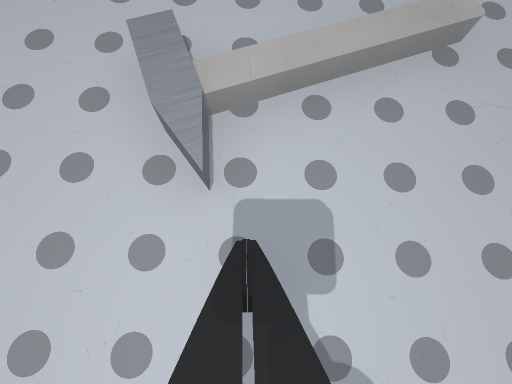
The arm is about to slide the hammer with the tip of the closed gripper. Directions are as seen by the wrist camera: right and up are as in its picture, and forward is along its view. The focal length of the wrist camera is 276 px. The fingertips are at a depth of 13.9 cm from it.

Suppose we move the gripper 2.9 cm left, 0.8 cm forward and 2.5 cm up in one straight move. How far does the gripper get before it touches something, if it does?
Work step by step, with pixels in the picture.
Path of the gripper's tip: (246, 247) to (193, 196)
Height above the table: 1.8 cm to 1.8 cm
Nothing is in the way.
Answer: All the way
